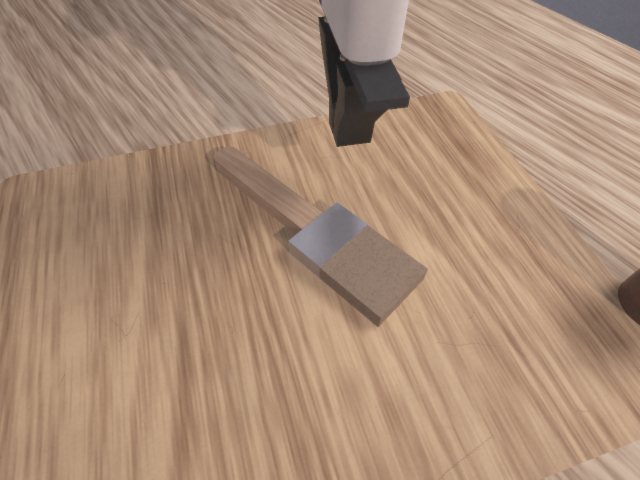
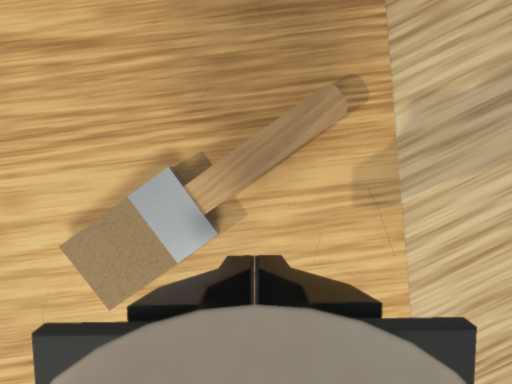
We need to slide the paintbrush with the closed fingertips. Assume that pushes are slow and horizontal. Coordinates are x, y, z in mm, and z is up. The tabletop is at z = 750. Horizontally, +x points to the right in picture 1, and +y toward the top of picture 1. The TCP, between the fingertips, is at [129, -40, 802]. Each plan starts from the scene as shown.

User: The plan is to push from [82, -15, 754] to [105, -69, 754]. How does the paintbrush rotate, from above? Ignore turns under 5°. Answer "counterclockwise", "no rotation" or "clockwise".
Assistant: counterclockwise

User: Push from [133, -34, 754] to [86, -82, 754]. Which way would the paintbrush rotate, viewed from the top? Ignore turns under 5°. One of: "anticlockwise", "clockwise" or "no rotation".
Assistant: anticlockwise
